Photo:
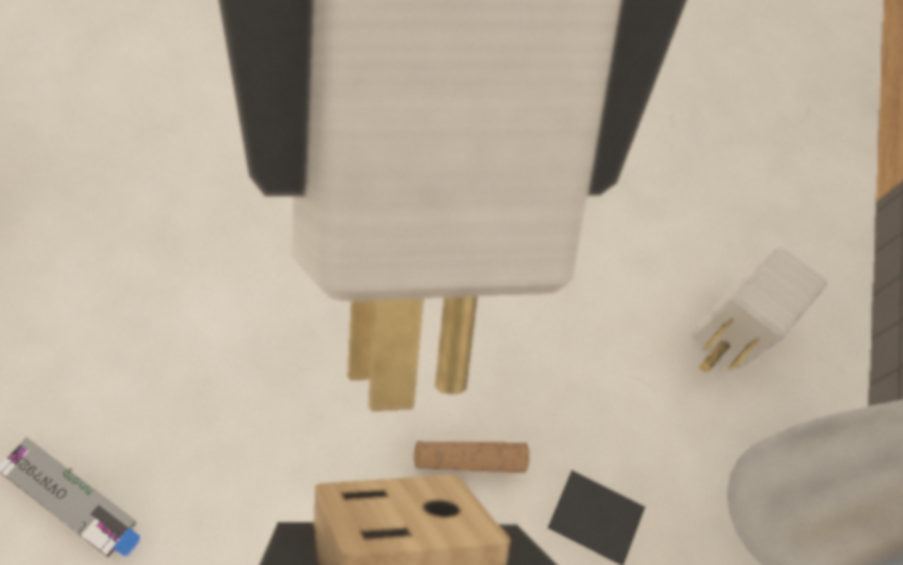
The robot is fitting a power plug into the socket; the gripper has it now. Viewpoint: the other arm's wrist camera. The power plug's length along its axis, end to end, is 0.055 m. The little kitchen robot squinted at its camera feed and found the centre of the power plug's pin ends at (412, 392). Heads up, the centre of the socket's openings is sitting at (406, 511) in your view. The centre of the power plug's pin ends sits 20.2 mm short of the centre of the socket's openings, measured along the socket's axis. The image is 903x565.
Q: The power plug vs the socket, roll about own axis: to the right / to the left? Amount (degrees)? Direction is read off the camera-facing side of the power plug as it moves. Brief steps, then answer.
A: Across its tip, its midline runs from (358, 394) to (465, 389)
Matched to the socket, that would run from (358, 394) to (465, 389)
So it's rolled about 0°
Answer: 0 degrees
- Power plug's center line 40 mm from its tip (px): (438, 92)
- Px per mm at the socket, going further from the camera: 3.0
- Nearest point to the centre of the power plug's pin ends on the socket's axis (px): (416, 392)
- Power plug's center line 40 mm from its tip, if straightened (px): (438, 92)
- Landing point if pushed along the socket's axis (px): (402, 511)
